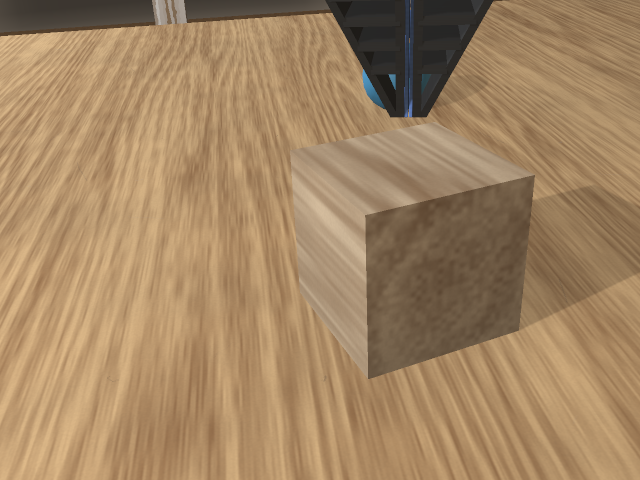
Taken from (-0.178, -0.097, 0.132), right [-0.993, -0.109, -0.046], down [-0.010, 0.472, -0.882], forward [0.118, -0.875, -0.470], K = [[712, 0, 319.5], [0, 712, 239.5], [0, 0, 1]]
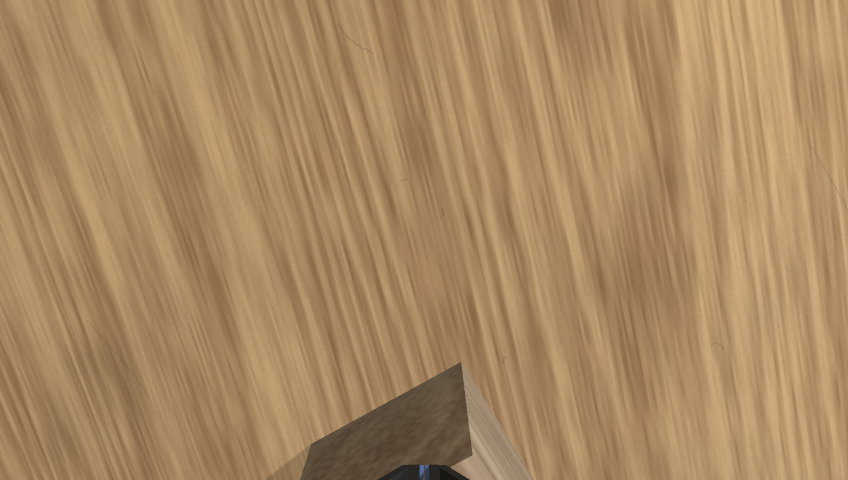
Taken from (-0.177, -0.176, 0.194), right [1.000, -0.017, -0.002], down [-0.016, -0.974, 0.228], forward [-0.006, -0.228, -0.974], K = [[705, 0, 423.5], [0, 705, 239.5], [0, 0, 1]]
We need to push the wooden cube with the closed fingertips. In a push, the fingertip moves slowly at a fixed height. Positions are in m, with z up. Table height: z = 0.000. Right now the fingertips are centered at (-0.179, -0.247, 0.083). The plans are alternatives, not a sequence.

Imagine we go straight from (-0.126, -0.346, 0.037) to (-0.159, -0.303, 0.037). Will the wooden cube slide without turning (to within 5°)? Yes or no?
No

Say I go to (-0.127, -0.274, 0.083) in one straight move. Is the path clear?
Yes

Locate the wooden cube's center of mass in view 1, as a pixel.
(404, 240)

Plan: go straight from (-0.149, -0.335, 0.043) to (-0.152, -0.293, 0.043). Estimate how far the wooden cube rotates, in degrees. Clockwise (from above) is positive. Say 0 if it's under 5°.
-33

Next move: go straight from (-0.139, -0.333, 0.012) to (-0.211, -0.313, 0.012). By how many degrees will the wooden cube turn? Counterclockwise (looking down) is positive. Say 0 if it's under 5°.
-33

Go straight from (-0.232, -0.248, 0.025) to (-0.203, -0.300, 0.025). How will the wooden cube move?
It slides, and turns counterclockwise by about 40° (seen from above).
